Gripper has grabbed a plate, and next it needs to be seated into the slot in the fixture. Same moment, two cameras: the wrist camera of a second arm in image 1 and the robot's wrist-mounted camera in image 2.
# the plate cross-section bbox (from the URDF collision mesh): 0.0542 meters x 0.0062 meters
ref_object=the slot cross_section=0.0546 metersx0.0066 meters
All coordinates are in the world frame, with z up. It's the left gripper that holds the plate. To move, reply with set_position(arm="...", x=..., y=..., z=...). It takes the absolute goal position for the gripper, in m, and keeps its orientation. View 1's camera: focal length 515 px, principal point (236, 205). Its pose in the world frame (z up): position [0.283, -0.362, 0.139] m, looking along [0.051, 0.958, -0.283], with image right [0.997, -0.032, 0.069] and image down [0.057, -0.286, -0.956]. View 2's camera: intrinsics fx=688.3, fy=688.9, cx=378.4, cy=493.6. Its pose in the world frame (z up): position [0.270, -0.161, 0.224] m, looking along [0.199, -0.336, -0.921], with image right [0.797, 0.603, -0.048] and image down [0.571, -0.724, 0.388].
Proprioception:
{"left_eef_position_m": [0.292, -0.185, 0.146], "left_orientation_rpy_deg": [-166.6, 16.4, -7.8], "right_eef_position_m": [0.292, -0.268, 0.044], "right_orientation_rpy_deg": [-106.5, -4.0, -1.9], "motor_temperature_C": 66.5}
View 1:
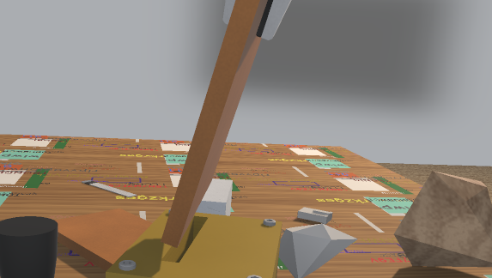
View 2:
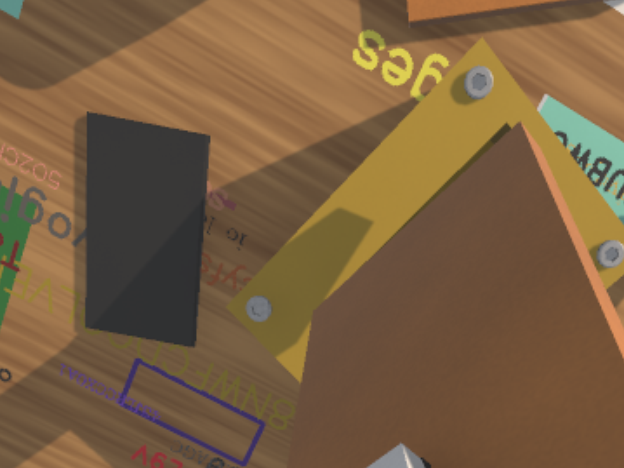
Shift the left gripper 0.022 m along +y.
set_position(arm="left", x=0.292, y=-0.163, z=0.146)
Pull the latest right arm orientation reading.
[-106.5, -4.0, -1.9]
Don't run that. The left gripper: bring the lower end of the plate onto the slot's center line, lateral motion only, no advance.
set_position(arm="left", x=0.292, y=-0.185, z=0.146)
